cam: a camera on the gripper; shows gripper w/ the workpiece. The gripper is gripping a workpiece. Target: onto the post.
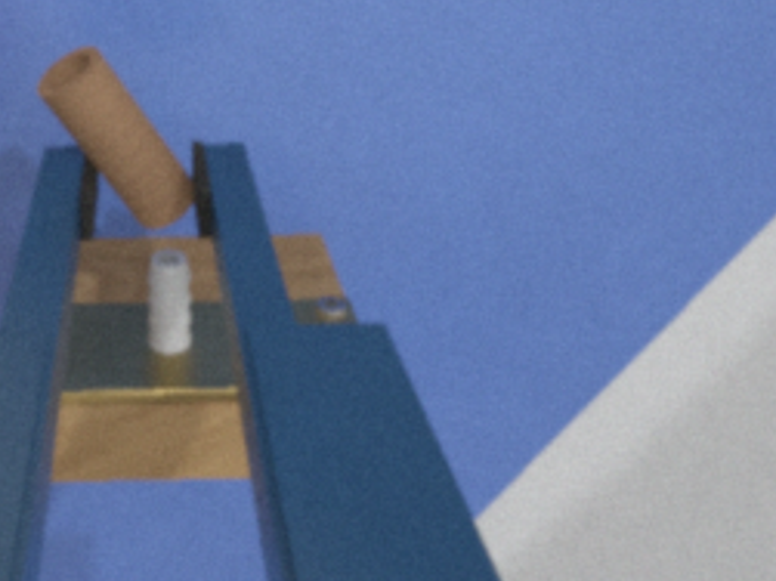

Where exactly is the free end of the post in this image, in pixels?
[168, 258]

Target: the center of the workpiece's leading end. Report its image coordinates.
[167, 203]

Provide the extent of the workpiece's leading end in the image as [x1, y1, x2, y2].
[138, 177, 197, 230]

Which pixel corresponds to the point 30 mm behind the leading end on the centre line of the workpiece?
[86, 96]

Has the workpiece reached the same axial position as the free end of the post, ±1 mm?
No

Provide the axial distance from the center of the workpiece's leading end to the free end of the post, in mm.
13.8 mm

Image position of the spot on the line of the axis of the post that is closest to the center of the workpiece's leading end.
[168, 198]

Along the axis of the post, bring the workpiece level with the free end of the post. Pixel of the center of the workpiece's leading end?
[168, 264]

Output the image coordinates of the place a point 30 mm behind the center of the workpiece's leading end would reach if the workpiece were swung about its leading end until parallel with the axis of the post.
[166, 61]

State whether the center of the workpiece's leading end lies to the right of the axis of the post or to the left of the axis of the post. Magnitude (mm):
Left, 0.1 mm

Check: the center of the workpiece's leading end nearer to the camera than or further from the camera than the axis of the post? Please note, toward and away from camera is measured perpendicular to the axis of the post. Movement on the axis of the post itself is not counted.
Nearer

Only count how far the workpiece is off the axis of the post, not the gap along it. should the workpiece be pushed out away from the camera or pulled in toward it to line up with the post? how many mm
pushed out away from the camera, 2.2 mm

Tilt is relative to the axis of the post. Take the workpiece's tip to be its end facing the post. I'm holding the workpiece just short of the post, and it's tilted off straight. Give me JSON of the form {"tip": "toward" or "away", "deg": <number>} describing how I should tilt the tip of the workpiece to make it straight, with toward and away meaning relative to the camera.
{"tip": "toward", "deg": 13.1}

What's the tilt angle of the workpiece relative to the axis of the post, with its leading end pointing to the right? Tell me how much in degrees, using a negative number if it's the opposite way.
29.5

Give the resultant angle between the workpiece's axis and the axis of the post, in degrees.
32.1°
